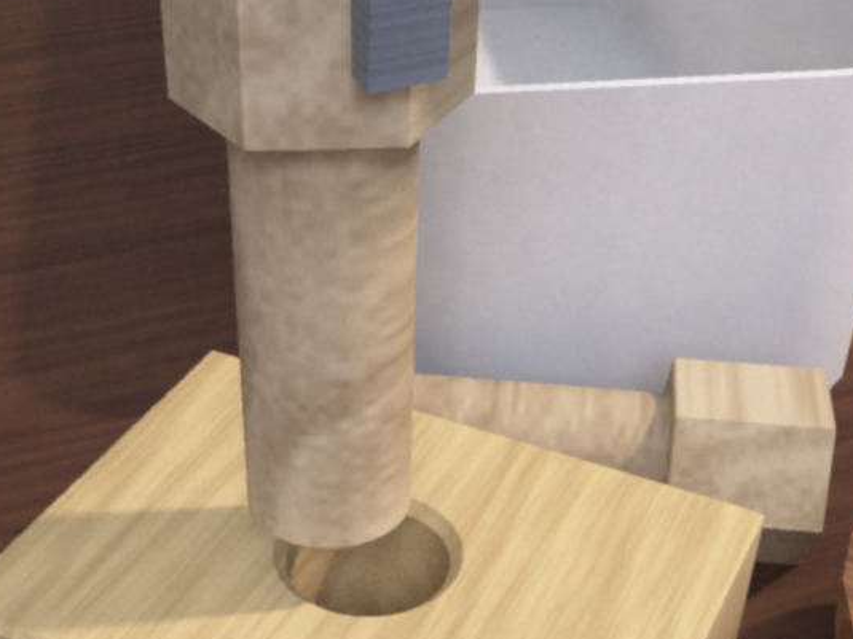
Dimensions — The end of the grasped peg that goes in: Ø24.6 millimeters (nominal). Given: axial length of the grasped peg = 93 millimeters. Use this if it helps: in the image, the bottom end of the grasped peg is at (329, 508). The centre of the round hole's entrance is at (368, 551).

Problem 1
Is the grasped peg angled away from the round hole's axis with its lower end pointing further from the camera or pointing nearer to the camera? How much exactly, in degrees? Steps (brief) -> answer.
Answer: Lower end at (329, 508)
50 mm back along its center line: (324, 202)
If it were straight, that would be at (324, 211)
The difference has a component of 9.5 px further from the camera
At about 3.74 px/mm, that's 9.5 / 3.74 = 2.5 mm
Its top leans asin(2.5 / 50) = 3° that way, so its lower end points nearer to the camera
Answer: Nearer, 3°

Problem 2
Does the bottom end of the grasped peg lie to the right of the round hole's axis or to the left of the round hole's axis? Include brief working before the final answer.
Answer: Lower end at (329, 508), round hole at (368, 551)
Gap along the axis ≈ 8.4 mm
Pushed straight in, it lands at (330, 549)
Its miss has a component of 37.8 px to the left
Scale that way ≈ 6.43 px/mm
Offset = 37.8 / 6.43 = 5.9 mm
Answer: Left

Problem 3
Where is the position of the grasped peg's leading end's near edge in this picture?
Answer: (329, 549)

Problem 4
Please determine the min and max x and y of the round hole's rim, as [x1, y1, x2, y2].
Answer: [286, 499, 450, 607]

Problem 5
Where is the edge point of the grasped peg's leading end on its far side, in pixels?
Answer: (329, 469)

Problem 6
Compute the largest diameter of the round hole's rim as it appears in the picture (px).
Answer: 165 px

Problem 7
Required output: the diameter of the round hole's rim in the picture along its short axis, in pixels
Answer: 108 px

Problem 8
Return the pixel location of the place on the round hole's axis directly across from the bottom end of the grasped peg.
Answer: (368, 509)

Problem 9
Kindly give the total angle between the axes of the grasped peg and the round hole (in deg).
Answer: 3°
